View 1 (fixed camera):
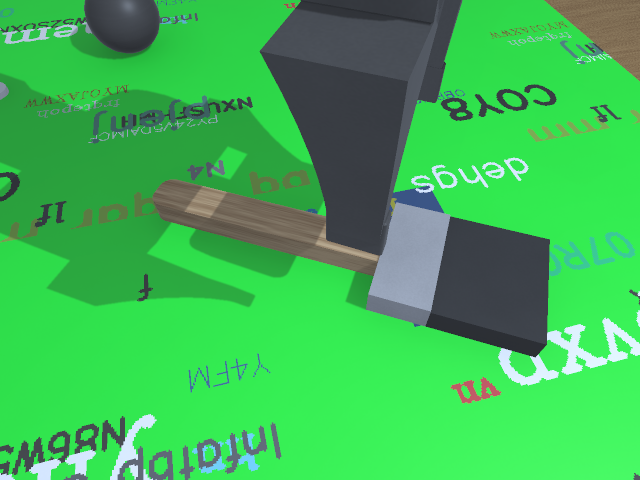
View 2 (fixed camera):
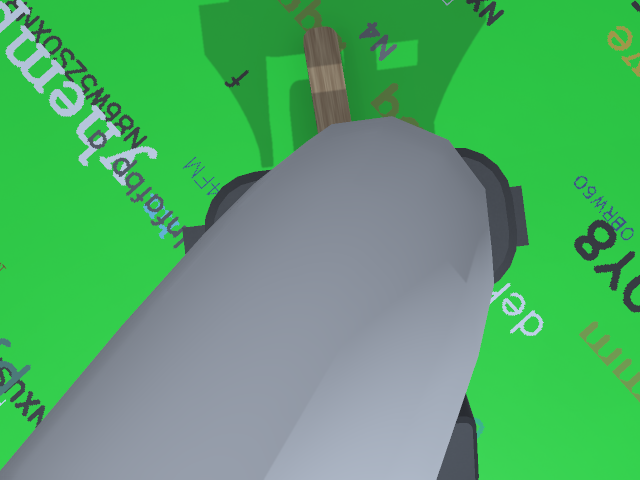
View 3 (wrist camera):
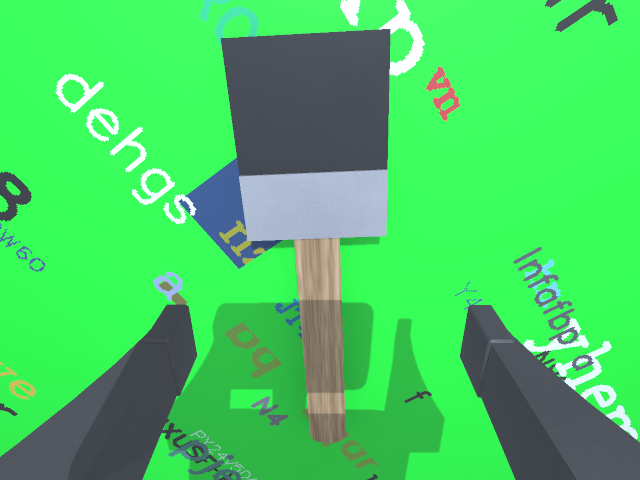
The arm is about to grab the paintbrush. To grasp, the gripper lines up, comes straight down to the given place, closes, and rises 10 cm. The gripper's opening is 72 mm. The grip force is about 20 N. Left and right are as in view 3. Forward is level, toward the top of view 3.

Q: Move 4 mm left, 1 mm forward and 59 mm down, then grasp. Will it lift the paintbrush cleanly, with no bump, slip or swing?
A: Yes

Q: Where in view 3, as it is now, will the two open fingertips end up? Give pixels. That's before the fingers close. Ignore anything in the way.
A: (228, 236) and (408, 236)

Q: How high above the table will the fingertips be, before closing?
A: 9 mm
